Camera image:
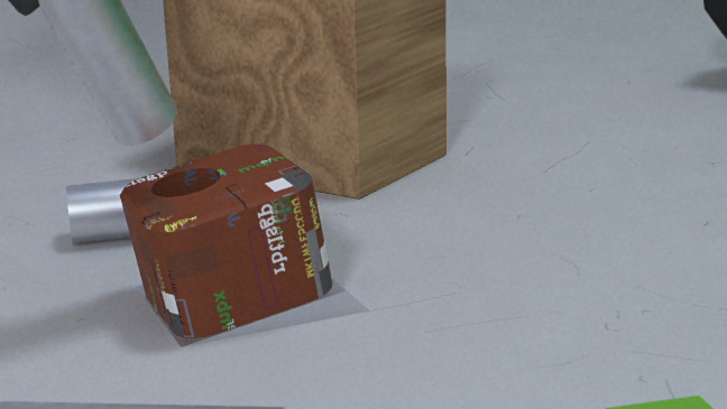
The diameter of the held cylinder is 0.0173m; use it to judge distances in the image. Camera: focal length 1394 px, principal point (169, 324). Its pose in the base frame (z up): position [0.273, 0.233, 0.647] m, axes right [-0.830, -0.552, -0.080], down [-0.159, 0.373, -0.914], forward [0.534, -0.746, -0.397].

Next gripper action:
Tilt the held cylinder's tail end 13° to the right and 14° further from the camera, pivoting on its tip. Shift the held cylinder 6.2 mm to the right and 1.0 mm nearer to the camera. Then slide it straight in.

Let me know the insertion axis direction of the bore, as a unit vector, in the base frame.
[-0.10, -0.11, -0.99]

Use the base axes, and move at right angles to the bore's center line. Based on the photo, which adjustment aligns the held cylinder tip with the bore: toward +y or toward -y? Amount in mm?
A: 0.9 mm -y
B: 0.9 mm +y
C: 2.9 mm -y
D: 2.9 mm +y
C

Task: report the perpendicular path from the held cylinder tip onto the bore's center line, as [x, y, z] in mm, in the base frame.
[-5.5, -2.9, 0.9]

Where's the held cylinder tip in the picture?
(145, 122)

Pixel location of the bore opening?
(185, 182)

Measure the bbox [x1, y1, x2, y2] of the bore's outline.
[151, 168, 220, 196]

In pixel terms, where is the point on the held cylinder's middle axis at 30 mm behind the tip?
(91, 24)

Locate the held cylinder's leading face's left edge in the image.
(114, 137)

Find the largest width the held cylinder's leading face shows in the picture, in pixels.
70 px

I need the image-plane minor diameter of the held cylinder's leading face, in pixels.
35 px

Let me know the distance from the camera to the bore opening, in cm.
35.3 cm

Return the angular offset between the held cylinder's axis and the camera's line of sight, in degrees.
60°

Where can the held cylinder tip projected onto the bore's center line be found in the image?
(170, 117)

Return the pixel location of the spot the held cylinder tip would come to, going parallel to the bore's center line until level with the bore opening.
(161, 186)
